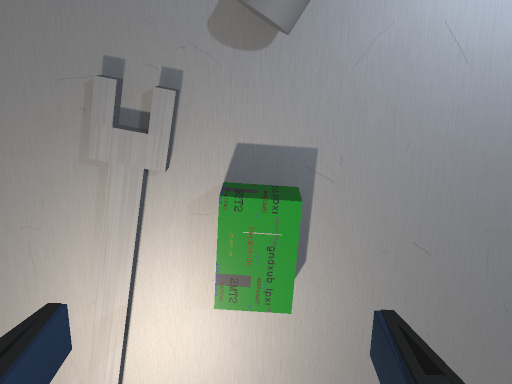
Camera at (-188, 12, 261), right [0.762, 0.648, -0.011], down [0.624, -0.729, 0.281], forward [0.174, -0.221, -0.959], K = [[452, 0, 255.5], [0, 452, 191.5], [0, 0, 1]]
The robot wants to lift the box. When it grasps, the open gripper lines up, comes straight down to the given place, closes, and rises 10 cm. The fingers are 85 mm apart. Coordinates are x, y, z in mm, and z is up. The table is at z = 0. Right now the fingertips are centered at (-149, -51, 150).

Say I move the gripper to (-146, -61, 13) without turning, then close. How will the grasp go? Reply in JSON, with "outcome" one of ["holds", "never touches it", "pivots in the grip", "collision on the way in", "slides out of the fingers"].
{"outcome": "holds"}

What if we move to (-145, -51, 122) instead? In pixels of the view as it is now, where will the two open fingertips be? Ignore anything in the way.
(115, 287) and (362, 292)
